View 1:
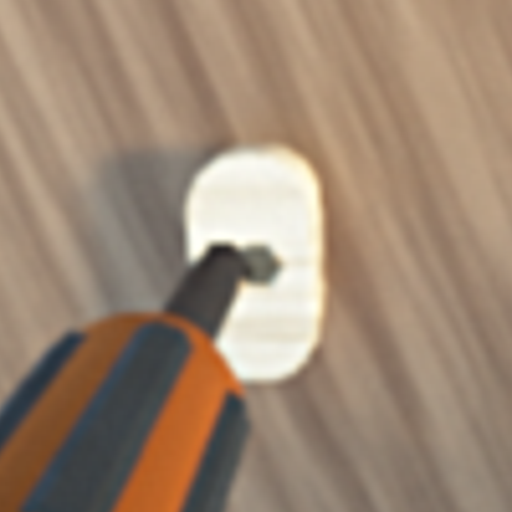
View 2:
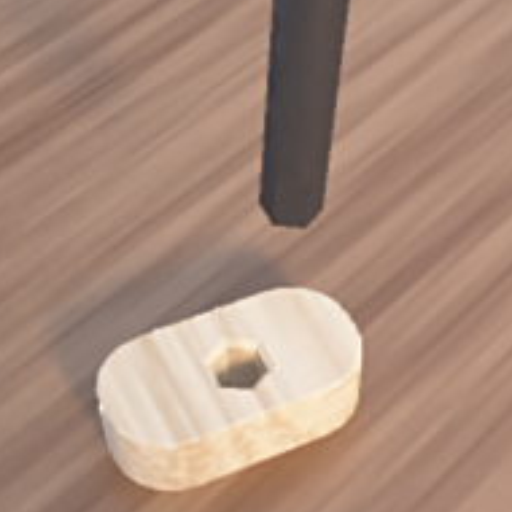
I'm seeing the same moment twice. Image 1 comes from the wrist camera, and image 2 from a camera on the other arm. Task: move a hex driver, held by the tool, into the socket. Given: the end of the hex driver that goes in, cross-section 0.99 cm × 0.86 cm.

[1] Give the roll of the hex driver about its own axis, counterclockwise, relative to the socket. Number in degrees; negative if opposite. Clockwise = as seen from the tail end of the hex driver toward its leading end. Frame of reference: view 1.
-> 0
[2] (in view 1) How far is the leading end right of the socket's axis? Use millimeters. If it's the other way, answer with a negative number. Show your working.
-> Leading end at (223, 264), socket at (255, 266)
Gap along the axis ≈ 32.6 mm
Pushed straight in, it lands at (253, 220)
Its miss has a component of 0.0 px left
Scale that way ≈ 4.89 px/mm
Offset = 0.0 / 4.89 = 0.0 mm
So: 0.0
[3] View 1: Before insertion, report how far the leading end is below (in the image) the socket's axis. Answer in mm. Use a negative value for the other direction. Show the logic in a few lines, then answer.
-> Leading end at (223, 264), socket at (255, 266)
Gap along the axis ≈ 32.6 mm
Pushed straight in, it lands at (253, 220)
Its miss has a component of 46.6 px up in the image
Scale that way ≈ 4.82 px/mm
Offset = 46.6 / 4.82 = 9.7 mm
So: -9.7
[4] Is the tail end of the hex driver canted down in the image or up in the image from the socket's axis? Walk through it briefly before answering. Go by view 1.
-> Leading end at (223, 264)
50 mm back along its center line: (180, 342)
If it were straight, that would be at (163, 355)
The difference has a component of 12.8 px up in the image
At about 6.42 px/mm, that's 12.8 / 6.42 = 2.0 mm
Its tail end leans asin(2.0 / 50) = 2° that way, so its leading end points down in the image
So: Up
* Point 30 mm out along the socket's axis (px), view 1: (229, 311)
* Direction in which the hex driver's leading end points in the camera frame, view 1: [-0.06, -0.23, 0.97]
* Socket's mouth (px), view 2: (238, 364)
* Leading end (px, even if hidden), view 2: (290, 209)
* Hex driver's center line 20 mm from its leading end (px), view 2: (300, 109)
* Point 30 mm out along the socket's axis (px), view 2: (233, 241)
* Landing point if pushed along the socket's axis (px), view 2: (289, 345)
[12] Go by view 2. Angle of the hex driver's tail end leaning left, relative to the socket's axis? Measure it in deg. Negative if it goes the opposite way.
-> -3
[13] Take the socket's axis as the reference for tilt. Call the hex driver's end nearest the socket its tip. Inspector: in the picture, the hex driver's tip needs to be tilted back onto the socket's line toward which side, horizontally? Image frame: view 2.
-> Right
